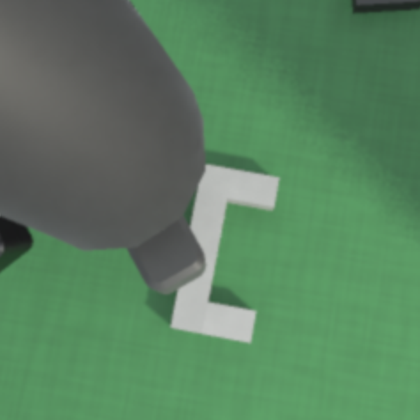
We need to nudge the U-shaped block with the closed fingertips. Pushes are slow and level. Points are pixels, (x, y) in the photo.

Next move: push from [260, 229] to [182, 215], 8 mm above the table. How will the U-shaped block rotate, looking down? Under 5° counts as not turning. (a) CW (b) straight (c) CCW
c

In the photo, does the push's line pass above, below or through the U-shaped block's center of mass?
Above it

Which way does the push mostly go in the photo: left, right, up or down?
left
